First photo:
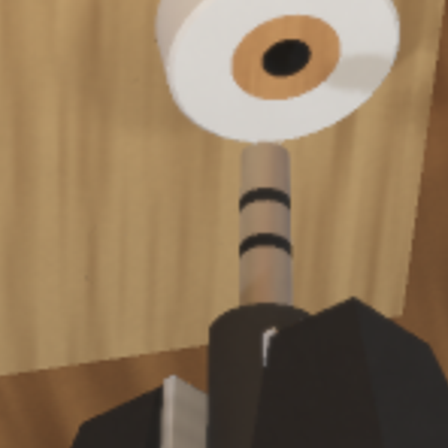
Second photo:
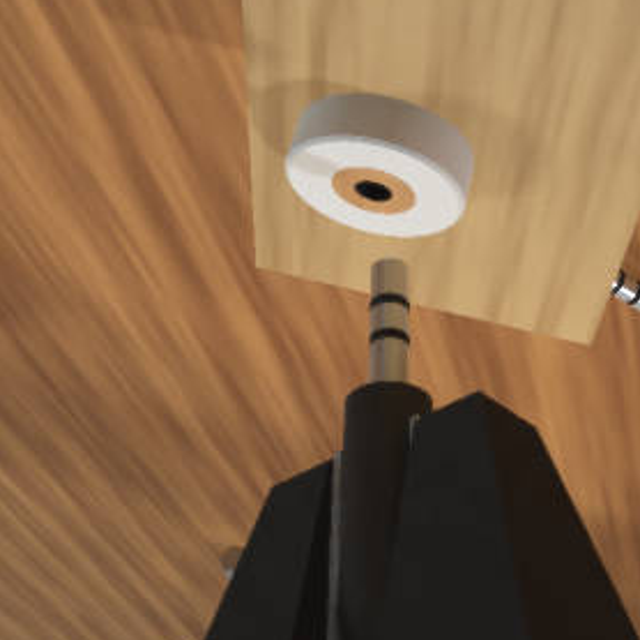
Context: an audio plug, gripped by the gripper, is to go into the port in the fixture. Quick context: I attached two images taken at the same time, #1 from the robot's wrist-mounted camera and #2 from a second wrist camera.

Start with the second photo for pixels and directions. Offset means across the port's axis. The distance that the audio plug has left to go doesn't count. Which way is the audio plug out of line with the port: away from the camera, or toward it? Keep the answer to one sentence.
It is out of line toward the camera.
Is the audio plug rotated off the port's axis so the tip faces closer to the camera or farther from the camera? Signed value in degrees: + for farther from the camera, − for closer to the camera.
11
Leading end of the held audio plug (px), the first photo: (264, 150)
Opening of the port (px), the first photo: (286, 57)
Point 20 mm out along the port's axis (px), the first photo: (358, 269)
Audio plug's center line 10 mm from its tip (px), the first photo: (265, 278)
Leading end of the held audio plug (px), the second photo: (389, 264)
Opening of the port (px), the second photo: (373, 190)
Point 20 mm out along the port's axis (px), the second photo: (320, 391)
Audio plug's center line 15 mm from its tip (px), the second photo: (388, 416)
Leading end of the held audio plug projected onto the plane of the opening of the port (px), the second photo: (407, 192)
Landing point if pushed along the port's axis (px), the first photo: (241, 75)
